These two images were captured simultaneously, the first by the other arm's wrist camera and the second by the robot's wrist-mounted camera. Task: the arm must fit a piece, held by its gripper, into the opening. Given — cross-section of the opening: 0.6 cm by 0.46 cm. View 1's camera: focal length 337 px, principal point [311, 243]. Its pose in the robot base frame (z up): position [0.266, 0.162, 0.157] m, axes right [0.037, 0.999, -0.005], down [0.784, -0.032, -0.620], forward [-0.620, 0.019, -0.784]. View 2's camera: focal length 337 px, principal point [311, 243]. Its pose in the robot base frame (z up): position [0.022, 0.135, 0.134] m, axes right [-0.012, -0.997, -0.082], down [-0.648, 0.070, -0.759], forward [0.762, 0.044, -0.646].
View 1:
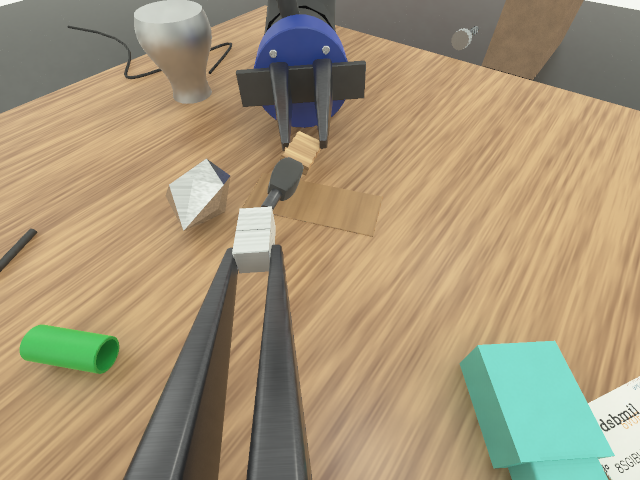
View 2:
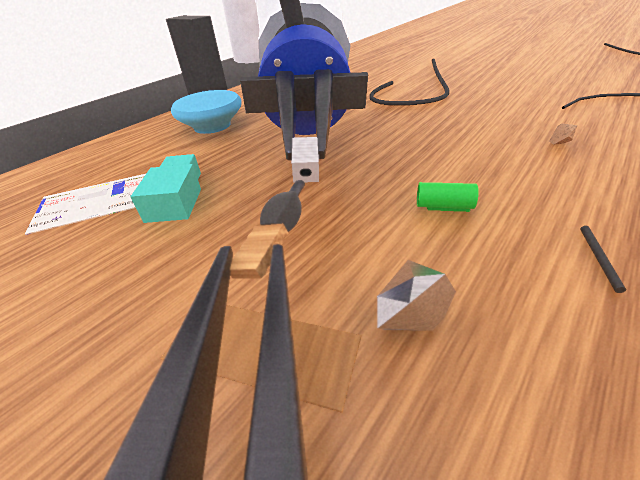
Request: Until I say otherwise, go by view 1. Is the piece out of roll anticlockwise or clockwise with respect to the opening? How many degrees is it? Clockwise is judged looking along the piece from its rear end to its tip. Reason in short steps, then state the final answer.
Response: Across its tip, its midline runs from [260, 206] to [272, 211]
Matched to the opening, that would run from [260, 208] to [272, 210]
So it's rolled about 21° anticlockwise
Answer: anticlockwise, 21°
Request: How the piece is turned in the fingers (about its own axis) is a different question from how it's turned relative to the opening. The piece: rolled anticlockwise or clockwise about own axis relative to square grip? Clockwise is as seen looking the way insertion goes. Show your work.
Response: Across its tip, its midline runs from [260, 206] to [272, 211]
Square in the fingers, that would run from [260, 208] to [272, 210]
So it's rolled about 21° anticlockwise
Answer: anticlockwise
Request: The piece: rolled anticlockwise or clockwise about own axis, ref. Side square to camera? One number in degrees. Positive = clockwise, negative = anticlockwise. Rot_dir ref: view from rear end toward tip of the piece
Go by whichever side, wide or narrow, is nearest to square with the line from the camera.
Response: +11
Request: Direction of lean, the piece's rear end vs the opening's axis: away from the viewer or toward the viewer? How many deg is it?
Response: toward, 5°
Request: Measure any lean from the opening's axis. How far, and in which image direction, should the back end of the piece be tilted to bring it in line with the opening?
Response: 20° to the left
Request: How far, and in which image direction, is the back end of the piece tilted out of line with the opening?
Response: 20° to the right
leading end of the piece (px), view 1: [266, 209]
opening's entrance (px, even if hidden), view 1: [258, 218]
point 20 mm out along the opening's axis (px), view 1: [261, 188]
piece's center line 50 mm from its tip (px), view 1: [304, 148]
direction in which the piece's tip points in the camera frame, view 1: [-0.31, 0.70, -0.64]
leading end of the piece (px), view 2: [300, 183]
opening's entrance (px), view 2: [305, 172]
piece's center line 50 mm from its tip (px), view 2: [253, 257]
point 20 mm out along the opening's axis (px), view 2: [306, 198]
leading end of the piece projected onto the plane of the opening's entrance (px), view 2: [300, 175]
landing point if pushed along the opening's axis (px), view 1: [265, 220]
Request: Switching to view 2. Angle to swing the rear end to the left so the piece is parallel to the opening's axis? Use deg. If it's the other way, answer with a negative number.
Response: -20
